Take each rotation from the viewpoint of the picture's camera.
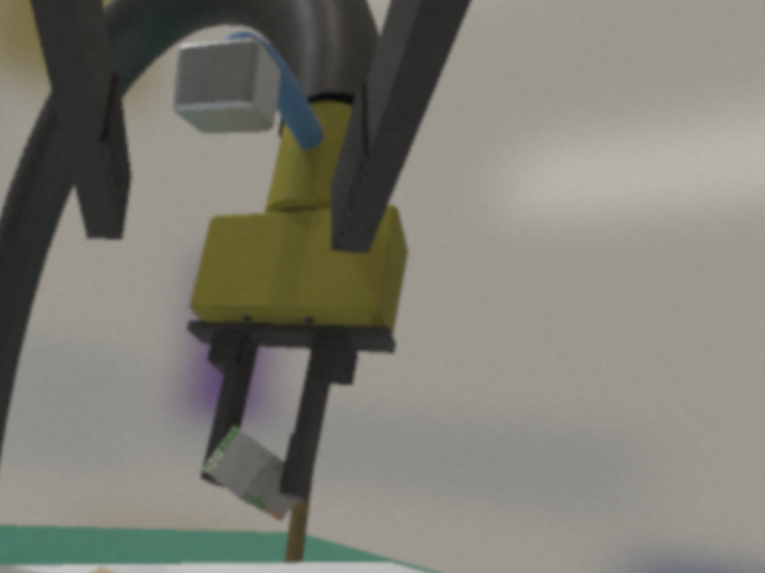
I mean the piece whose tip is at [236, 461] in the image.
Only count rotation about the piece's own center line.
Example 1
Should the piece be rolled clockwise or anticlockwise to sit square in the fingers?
Anticlockwise
